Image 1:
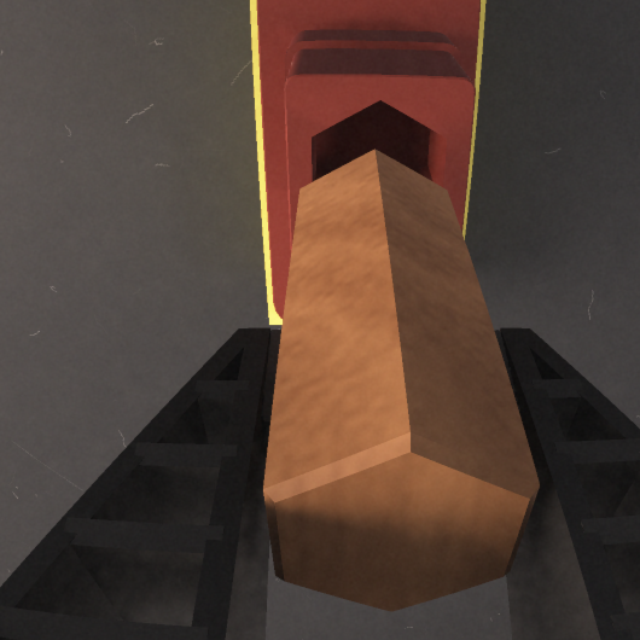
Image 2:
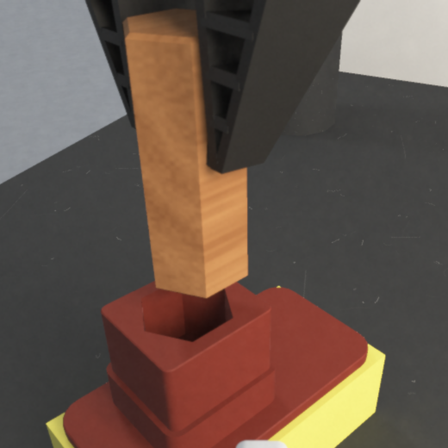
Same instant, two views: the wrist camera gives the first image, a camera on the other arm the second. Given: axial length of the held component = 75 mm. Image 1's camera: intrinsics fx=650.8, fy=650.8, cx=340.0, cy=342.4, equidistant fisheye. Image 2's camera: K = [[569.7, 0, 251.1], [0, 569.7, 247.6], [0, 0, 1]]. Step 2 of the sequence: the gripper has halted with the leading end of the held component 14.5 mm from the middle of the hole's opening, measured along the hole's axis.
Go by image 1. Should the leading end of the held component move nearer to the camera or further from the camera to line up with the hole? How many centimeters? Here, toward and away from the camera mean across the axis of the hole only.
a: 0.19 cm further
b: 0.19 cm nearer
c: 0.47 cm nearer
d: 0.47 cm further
c

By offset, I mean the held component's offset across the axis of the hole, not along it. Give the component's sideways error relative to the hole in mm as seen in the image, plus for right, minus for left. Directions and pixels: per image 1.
-2.4 mm

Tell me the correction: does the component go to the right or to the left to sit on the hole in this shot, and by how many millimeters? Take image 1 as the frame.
To the right, 2.4 millimeters
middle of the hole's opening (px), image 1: (378, 173)
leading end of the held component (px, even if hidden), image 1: (372, 223)
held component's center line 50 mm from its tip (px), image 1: (387, 391)
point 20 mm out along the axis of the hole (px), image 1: (384, 213)
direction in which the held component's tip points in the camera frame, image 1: [0.00, -0.60, 0.80]
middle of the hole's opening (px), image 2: (186, 307)
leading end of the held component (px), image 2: (198, 269)
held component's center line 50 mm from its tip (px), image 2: (188, 119)
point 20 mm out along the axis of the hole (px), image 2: (181, 258)
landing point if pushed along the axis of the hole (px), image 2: (201, 303)
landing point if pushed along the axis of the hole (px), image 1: (369, 194)

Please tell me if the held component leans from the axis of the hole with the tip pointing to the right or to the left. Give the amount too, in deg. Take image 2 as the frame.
0°
